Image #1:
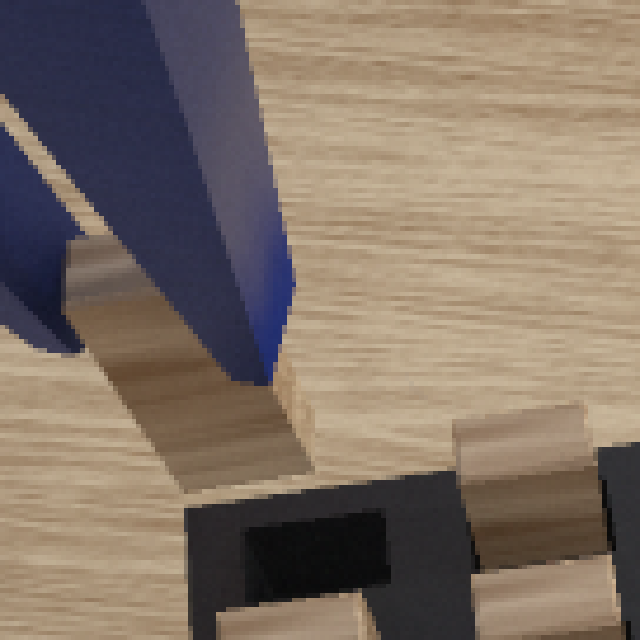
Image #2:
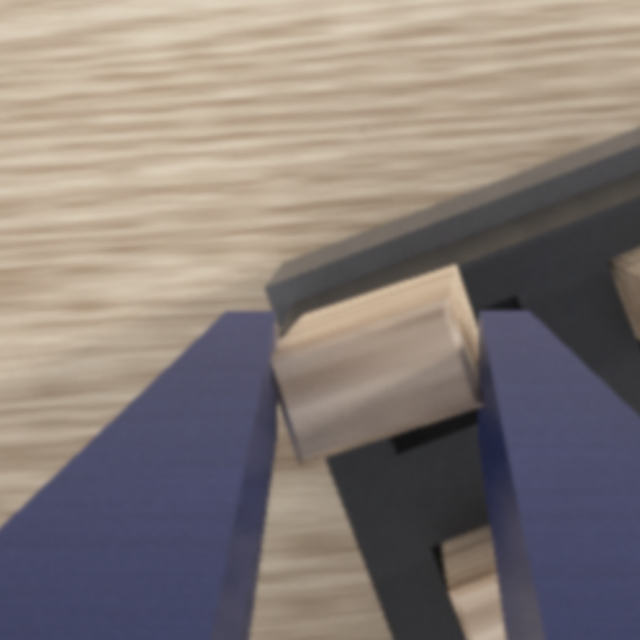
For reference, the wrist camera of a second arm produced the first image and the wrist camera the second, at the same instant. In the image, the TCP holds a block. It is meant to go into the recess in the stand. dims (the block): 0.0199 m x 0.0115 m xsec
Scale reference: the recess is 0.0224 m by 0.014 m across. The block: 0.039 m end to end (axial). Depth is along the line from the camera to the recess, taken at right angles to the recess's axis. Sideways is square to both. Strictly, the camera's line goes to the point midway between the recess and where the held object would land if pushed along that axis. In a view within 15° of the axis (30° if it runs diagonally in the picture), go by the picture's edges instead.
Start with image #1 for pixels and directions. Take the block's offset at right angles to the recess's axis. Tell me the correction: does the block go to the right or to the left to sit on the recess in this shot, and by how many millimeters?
To the right, 2 millimeters
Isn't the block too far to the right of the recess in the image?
No
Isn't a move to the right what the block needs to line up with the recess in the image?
Yes
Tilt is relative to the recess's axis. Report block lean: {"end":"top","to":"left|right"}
{"end":"top","to":"left"}
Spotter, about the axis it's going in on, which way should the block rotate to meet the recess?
Counterclockwise
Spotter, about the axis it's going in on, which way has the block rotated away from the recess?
Clockwise
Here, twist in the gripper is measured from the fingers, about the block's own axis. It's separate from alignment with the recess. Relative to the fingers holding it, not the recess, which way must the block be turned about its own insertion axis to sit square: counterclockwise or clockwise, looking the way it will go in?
Clockwise
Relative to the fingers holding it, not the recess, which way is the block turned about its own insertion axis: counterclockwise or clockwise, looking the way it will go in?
Counterclockwise
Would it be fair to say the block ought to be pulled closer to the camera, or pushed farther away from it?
pulled
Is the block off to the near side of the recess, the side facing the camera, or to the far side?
far
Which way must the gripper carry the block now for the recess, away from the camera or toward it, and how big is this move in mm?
Toward the camera, 11 mm.
